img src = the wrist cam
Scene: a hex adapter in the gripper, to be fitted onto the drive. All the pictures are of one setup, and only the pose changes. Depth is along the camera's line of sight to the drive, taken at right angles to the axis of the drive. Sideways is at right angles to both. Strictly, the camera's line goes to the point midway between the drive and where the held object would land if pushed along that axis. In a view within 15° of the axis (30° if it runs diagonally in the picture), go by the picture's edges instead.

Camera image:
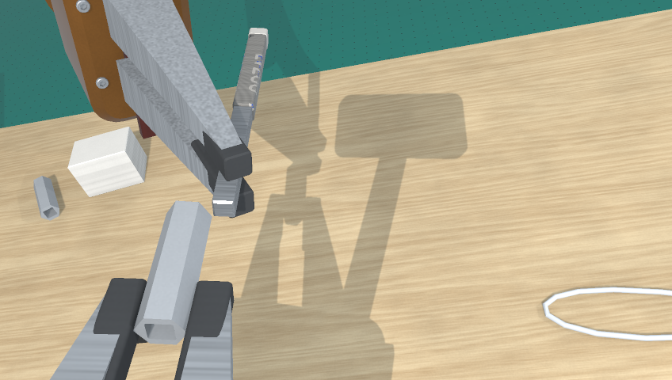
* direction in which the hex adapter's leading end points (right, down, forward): [0.00, -0.70, 0.71]
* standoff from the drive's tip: 3 mm

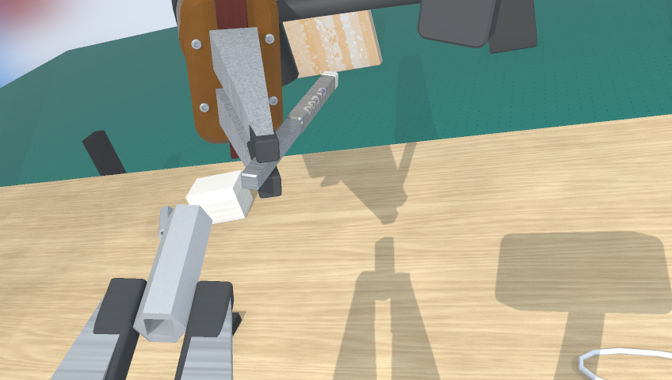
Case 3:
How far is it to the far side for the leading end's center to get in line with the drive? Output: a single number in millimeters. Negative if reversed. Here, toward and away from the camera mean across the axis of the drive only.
9
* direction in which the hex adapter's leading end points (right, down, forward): [-0.01, -0.64, 0.77]
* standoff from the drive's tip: 41 mm

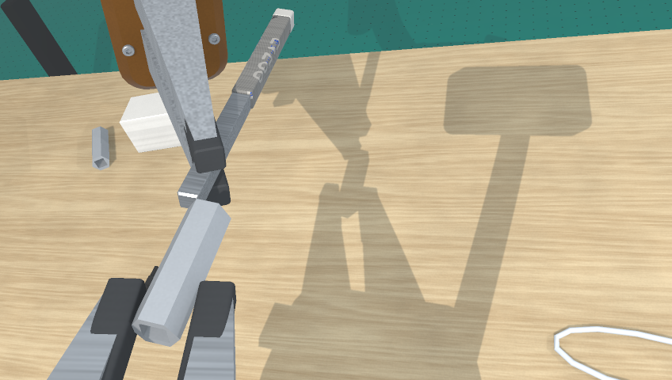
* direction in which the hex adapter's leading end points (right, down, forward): [0.20, -0.73, 0.65]
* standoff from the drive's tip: 2 mm

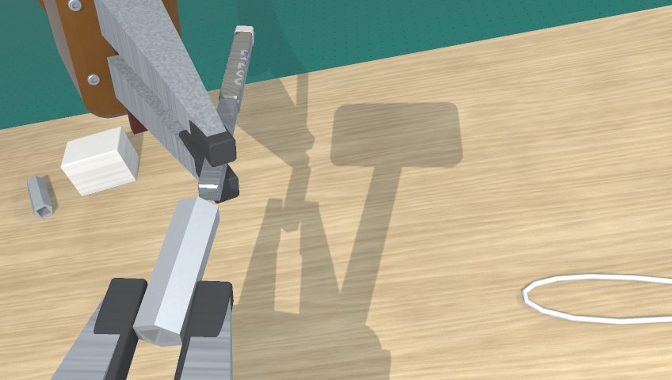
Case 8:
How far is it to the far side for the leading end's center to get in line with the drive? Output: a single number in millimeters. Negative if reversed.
6
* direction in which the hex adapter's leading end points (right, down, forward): [0.11, -0.78, 0.62]
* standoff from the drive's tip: 13 mm

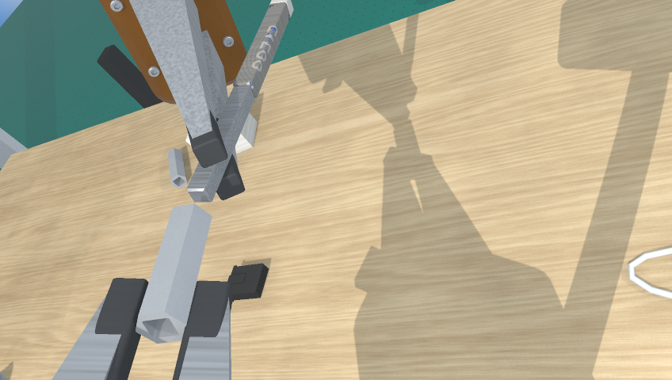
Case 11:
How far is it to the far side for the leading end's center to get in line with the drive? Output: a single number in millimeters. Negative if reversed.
3
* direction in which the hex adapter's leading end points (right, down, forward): [-0.01, -0.64, 0.77]
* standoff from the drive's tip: 10 mm
